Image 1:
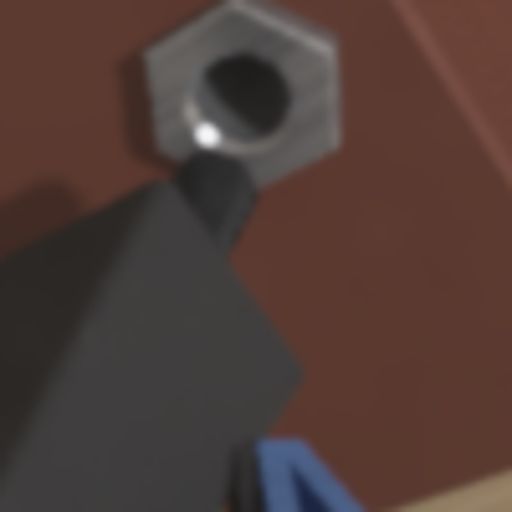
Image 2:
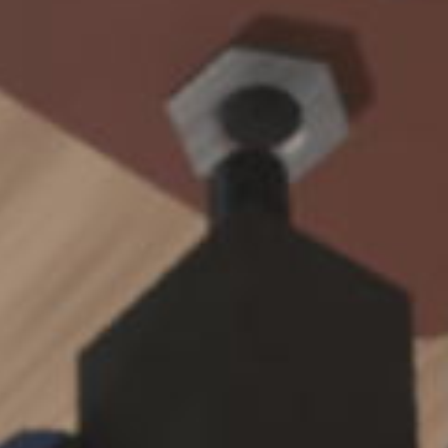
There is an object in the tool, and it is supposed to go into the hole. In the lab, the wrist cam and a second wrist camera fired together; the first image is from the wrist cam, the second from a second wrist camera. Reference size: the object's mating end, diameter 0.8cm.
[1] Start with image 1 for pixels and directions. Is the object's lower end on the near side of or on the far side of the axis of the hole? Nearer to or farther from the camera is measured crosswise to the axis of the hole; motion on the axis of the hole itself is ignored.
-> far side
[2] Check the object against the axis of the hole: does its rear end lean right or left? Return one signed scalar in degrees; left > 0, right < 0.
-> 7
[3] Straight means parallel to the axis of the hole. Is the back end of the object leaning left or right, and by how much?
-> Left, 7°
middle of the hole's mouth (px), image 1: (240, 104)
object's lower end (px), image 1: (217, 186)
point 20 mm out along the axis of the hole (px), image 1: (199, 226)
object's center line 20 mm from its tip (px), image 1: (144, 315)
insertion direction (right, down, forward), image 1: [0.25, -0.72, 0.64]
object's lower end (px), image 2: (248, 176)
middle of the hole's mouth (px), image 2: (261, 122)
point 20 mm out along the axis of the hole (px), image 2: (241, 245)
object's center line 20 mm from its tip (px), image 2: (252, 318)
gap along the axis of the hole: 11 mm
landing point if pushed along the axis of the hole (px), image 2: (258, 110)
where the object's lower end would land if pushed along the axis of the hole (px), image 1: (239, 118)
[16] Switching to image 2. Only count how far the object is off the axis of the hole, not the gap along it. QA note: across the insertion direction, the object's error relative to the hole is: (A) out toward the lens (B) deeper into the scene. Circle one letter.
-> A
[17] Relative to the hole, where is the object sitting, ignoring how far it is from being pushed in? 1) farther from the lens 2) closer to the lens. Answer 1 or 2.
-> 2
